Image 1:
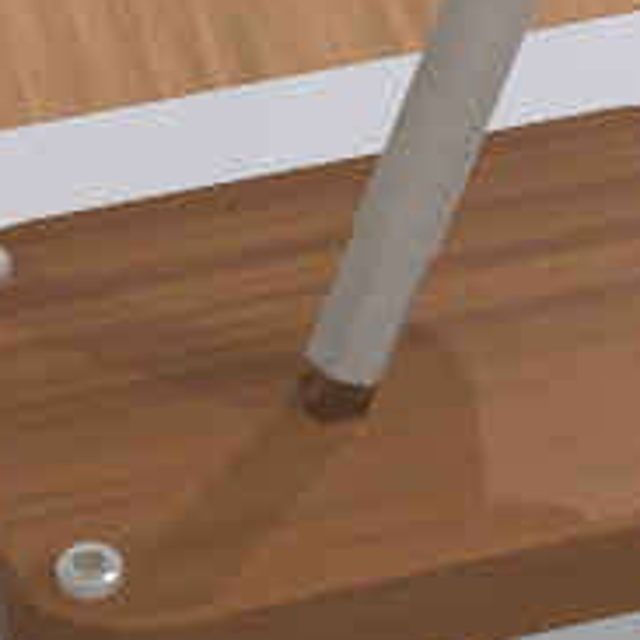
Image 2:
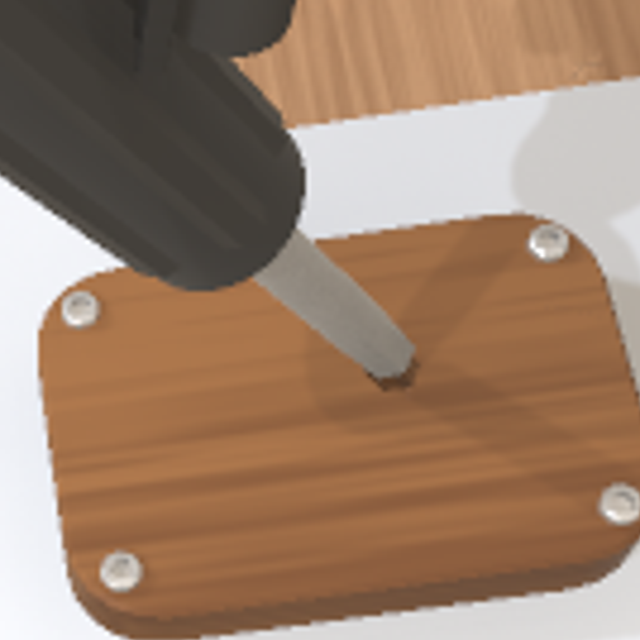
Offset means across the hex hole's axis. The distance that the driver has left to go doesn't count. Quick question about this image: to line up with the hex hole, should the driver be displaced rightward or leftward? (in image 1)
It should be displaced leftward.

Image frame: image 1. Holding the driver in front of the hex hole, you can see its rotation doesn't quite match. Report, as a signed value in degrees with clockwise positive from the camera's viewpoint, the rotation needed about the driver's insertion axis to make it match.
-6 degrees

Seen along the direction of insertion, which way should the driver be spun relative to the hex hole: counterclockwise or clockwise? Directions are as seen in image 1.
It should be spun counterclockwise.

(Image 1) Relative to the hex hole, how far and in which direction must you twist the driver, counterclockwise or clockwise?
Twist it 6° counterclockwise.

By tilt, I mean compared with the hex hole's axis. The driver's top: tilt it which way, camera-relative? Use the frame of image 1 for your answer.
Toward the camera.

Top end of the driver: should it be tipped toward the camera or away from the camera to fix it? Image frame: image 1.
toward

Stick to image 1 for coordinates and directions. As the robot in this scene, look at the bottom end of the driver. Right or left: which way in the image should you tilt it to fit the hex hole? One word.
right

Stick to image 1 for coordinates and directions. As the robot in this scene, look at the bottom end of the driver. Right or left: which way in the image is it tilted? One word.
left

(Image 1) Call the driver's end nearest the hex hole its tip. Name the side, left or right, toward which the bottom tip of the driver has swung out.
left
